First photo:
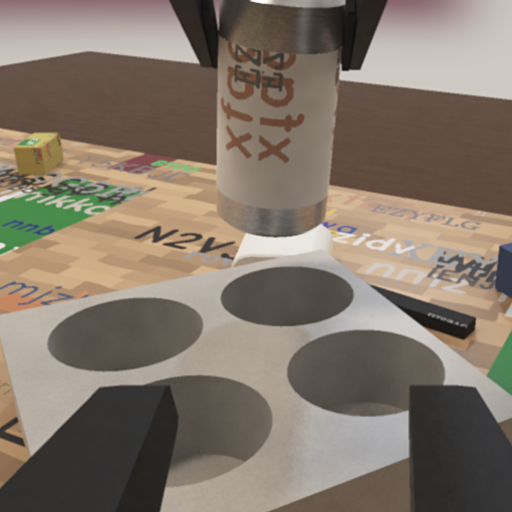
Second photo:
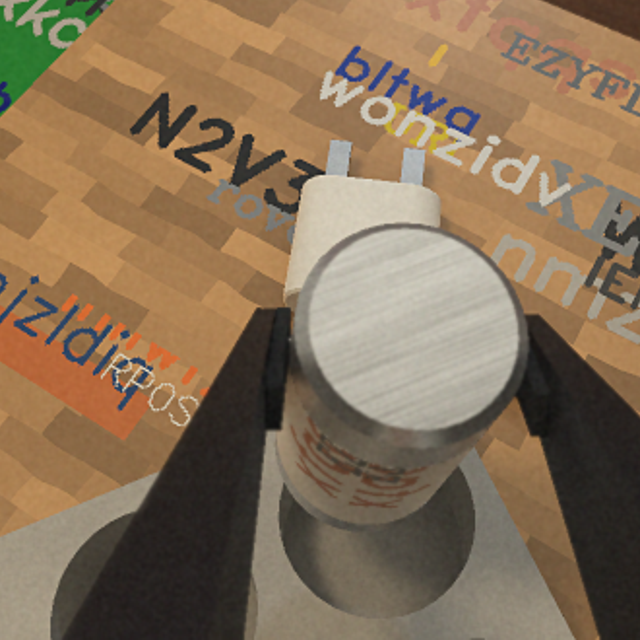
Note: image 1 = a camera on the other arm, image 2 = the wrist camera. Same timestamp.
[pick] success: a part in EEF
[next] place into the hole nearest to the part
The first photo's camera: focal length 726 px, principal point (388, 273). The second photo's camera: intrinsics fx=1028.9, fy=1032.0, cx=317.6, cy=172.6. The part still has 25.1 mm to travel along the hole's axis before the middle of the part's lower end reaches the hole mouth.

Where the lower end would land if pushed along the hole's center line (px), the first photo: (274, 285)
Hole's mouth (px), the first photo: (287, 293)
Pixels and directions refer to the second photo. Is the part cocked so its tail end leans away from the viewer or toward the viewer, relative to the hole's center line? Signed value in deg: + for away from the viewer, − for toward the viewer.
-4
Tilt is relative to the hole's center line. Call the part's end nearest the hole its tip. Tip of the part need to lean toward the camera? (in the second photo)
Yes
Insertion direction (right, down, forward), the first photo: [-0.03, 0.90, 0.43]
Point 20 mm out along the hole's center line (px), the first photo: (286, 237)
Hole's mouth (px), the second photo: (376, 513)
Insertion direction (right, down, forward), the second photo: [0.00, 0.56, 0.83]
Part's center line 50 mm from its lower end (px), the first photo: (280, 59)
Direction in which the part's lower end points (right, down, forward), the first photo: [-0.13, 0.86, 0.49]
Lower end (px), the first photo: (271, 215)
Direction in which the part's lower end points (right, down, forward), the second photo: [-0.08, 0.48, 0.87]
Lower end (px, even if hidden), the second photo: (359, 445)
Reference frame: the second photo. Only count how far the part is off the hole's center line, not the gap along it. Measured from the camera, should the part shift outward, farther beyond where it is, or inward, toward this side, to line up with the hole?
Inward
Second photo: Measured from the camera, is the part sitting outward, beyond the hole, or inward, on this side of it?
Outward
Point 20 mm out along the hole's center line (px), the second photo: (380, 485)
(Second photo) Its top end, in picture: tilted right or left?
right
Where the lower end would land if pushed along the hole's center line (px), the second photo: (356, 483)
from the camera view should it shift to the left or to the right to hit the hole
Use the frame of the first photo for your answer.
to the right
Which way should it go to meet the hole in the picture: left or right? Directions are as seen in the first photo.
Right
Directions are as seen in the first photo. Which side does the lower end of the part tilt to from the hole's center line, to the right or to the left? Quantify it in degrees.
Left, 5°
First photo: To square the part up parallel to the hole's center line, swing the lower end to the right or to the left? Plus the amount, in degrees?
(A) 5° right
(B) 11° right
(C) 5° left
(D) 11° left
A
